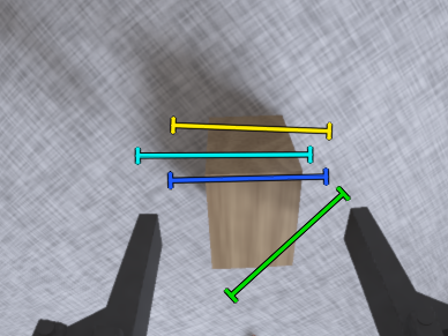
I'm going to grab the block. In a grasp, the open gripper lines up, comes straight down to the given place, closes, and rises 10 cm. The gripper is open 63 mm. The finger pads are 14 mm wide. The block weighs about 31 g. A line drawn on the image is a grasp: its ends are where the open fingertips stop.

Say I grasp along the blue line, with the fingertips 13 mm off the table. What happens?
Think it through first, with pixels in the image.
Open fingertips: (170, 180) and (326, 176)
Way in: clear.
The fingers overlap it by 29 mm from their tips.
Width at the pads: 29 mm
Once gripped, the pads press on it head-on.
Weight: about 31 g
Center of mass: (249, 189), 1 mm horizontally from the middle of where it's gripped
The pads can hold that.
Answer: It's held firmly, and lifts cleanly.
